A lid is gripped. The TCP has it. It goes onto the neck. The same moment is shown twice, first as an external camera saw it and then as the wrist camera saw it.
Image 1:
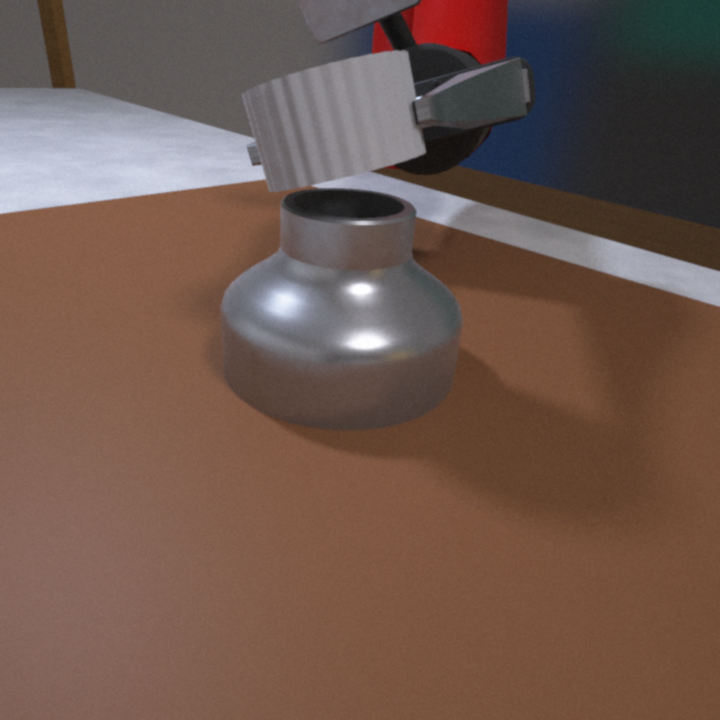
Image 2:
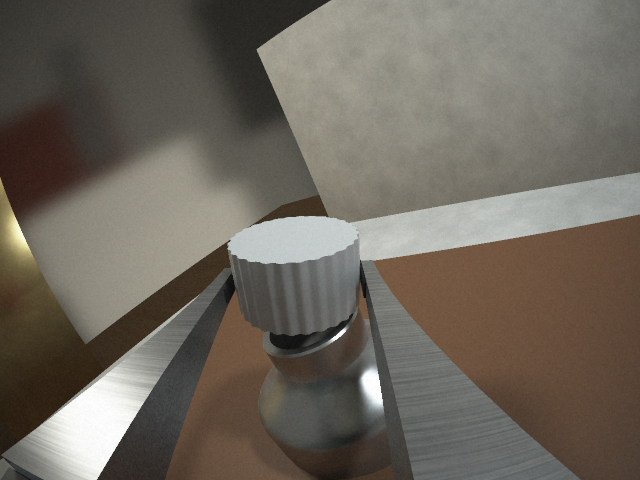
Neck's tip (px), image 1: x=349, y=202
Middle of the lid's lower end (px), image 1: x=346, y=171
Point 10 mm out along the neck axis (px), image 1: x=350, y=174
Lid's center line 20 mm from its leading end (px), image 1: x=333, y=111
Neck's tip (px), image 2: x=307, y=320
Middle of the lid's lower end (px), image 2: x=299, y=298
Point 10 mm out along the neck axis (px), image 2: x=299, y=304
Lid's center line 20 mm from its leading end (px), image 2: x=295, y=260
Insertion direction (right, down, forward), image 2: [0.38, 0.88, 0.29]
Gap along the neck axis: 0.0115 m
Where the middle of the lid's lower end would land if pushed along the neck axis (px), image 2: x=309, y=317
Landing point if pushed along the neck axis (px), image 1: x=345, y=203
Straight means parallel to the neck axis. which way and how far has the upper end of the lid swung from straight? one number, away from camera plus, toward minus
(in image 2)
-8°
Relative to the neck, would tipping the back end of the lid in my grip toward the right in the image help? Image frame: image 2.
No
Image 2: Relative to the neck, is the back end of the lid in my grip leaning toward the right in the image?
Yes
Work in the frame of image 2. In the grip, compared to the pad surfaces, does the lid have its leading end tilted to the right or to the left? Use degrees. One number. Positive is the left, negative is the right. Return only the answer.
0
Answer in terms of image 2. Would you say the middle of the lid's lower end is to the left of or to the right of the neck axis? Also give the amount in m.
0.0014 m right
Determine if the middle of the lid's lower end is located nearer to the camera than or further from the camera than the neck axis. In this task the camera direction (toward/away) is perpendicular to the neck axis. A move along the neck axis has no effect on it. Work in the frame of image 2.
Further
